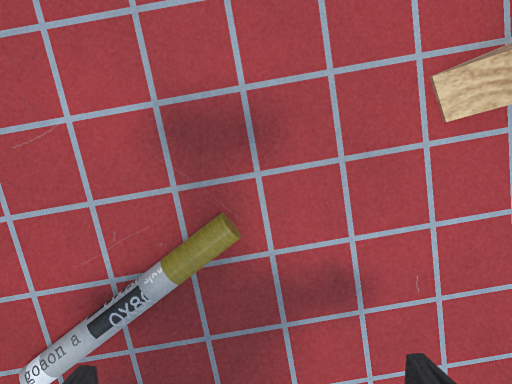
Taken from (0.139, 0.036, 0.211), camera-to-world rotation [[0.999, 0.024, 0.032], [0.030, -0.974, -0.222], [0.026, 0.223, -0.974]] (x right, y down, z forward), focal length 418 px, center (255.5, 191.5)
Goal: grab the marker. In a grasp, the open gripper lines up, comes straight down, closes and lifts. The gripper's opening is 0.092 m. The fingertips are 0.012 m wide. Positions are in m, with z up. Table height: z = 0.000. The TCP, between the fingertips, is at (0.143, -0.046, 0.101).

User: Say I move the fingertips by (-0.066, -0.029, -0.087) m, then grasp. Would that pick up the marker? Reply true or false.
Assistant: false

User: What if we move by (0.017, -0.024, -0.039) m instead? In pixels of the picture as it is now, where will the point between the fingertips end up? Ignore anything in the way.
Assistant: (290, 367)

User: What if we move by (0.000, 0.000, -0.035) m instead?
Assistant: (251, 317)

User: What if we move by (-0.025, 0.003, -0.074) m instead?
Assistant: (196, 268)
